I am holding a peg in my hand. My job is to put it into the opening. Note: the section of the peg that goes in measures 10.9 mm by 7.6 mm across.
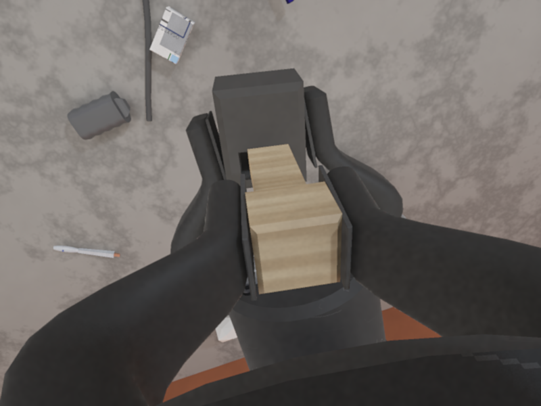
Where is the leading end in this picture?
(269, 159)

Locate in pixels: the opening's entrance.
(261, 164)

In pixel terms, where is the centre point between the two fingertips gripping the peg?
(283, 197)

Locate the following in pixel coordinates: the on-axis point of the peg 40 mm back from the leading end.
(297, 252)

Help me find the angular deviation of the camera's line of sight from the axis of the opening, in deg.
25°

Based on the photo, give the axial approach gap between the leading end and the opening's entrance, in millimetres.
6.8 mm

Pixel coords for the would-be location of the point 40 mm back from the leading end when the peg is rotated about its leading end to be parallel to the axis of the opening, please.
(287, 254)

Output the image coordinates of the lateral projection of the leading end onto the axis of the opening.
(262, 175)

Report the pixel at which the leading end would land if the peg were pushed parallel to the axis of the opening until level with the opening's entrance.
(267, 150)

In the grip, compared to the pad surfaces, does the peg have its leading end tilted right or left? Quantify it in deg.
Left, 2°

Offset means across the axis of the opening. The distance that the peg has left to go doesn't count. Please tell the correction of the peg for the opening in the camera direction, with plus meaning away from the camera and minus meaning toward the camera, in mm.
+4.2 mm

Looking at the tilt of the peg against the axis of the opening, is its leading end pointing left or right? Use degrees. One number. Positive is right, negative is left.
-2

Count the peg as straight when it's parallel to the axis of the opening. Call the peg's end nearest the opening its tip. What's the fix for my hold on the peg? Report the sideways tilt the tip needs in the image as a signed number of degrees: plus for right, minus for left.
2°

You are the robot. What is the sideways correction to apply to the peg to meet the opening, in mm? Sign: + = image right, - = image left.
-2.5 mm

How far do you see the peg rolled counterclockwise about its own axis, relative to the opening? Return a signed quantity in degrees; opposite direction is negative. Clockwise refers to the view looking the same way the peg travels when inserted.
0
